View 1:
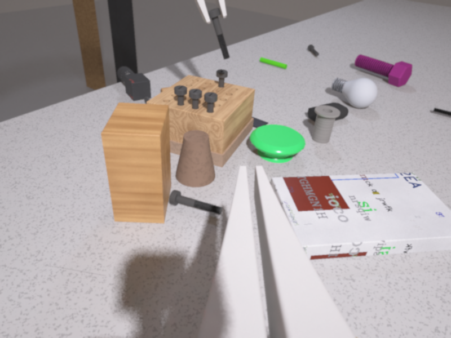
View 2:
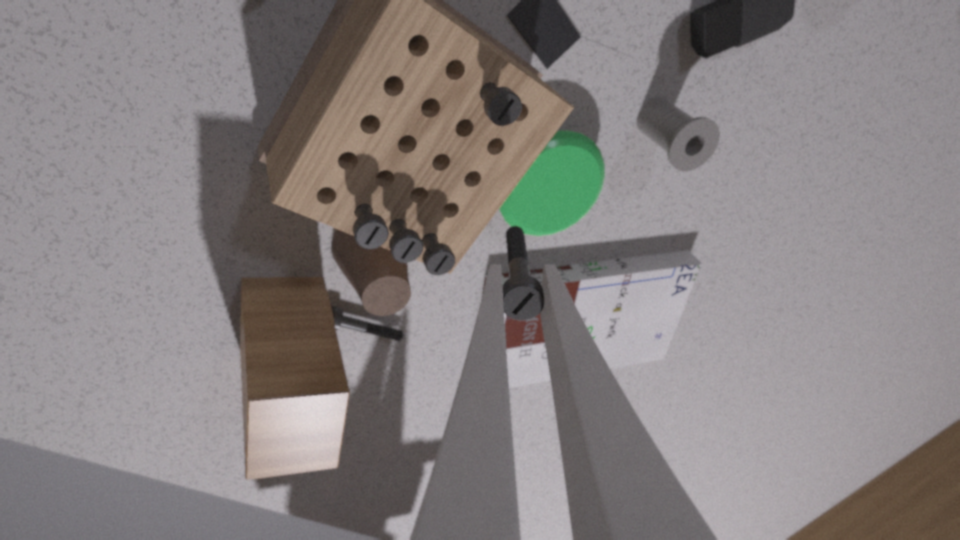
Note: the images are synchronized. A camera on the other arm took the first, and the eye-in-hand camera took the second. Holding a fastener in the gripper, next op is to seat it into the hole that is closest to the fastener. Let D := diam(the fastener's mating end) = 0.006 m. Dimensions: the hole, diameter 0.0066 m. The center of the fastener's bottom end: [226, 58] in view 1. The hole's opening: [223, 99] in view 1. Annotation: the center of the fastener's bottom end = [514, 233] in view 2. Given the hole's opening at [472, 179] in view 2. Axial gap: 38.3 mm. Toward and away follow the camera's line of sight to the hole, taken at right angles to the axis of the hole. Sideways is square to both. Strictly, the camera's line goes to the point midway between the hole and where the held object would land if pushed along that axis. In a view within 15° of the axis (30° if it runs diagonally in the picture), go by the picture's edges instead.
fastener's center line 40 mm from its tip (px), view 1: [212, 10]
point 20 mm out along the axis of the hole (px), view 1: [224, 78]
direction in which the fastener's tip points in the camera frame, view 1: [0.29, 0.82, 0.50]
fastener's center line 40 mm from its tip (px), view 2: [522, 302]
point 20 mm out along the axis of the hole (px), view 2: [491, 206]
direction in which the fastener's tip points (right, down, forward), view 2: [0.00, -0.50, 0.87]
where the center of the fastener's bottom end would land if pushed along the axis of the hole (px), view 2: [475, 177]
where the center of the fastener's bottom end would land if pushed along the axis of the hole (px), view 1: [224, 99]

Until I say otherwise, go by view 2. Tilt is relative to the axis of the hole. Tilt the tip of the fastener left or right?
Left

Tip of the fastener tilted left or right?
Right

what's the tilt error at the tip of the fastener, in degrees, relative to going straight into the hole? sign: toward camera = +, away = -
-17°

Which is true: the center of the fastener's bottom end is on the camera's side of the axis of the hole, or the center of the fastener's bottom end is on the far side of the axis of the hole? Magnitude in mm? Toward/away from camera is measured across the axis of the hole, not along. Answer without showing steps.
0.0 mm
